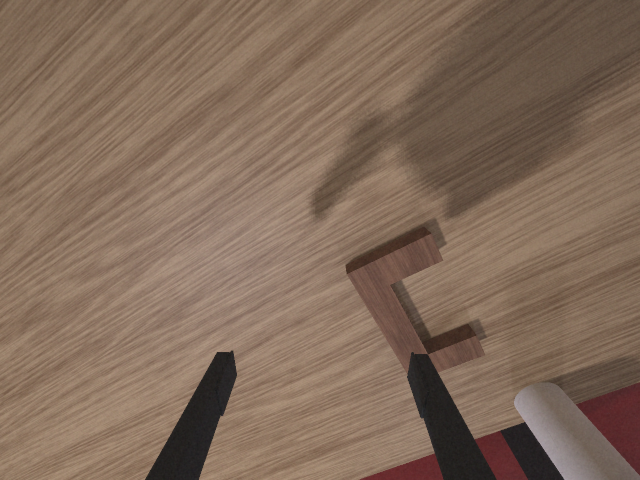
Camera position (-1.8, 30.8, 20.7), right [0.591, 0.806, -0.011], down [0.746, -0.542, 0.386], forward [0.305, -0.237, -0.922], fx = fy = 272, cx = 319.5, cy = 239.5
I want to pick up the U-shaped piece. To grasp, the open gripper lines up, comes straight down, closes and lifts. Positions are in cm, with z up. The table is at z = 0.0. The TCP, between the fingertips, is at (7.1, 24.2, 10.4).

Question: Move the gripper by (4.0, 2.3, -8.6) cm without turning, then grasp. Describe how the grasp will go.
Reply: The fingers miss it, and close on air.

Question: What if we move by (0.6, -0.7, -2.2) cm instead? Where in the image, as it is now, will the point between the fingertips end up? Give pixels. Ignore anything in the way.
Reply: (318, 346)

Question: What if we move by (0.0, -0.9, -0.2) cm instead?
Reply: (307, 368)

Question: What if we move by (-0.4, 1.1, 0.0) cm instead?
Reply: (334, 349)

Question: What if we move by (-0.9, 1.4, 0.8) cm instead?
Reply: (334, 352)

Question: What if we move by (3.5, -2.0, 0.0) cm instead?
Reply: (330, 416)

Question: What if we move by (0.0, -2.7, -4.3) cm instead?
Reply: (289, 330)

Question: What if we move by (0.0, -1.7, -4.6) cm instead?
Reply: (301, 320)

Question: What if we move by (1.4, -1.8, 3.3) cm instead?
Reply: (306, 465)
